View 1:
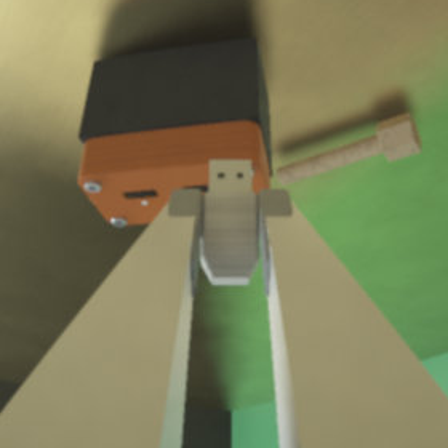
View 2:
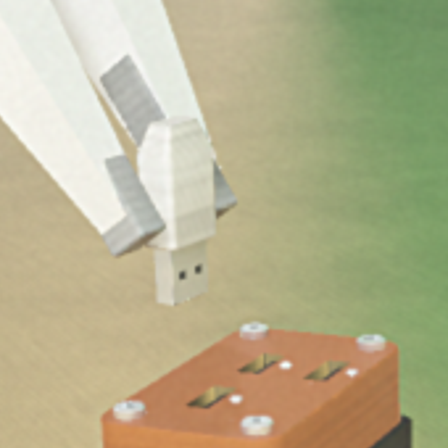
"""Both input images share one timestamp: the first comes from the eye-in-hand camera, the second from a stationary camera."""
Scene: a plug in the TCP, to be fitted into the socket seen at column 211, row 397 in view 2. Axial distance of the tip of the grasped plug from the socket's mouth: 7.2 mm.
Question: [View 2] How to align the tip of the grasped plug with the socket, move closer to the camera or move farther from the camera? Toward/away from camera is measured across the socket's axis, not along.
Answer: Closer
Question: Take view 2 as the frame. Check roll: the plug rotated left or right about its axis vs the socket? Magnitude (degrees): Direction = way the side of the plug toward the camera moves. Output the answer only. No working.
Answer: 10 degrees left
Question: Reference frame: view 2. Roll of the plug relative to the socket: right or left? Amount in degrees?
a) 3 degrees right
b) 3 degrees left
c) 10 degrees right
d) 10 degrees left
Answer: d
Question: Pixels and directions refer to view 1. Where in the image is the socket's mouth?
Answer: [140, 194]
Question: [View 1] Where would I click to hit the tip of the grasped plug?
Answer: [230, 163]
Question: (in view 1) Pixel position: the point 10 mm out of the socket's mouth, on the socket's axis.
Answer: [137, 219]
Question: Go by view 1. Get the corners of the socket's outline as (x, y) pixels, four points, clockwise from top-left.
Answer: [121, 192], [155, 189], [159, 196], [125, 199]
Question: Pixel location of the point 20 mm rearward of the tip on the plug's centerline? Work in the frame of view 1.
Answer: [230, 224]
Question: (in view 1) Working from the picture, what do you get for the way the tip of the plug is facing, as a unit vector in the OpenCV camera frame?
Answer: [0.00, -0.88, 0.48]
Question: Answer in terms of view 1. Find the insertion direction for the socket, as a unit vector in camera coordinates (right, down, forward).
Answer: [0.01, -0.88, 0.48]
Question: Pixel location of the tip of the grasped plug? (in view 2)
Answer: [183, 297]
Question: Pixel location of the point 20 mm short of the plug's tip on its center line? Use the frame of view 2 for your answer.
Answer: [177, 202]
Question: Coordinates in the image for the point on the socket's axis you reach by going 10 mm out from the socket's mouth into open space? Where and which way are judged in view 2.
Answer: [208, 346]
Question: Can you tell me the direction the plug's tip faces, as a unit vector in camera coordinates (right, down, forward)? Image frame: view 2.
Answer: [0.03, 0.94, 0.34]
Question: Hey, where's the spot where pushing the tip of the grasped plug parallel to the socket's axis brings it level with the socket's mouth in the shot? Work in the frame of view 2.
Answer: [185, 331]
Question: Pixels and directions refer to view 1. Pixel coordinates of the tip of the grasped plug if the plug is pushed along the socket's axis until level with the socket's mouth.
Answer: [230, 143]
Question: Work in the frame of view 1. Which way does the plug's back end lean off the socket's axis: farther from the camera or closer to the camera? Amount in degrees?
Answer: 0 degrees
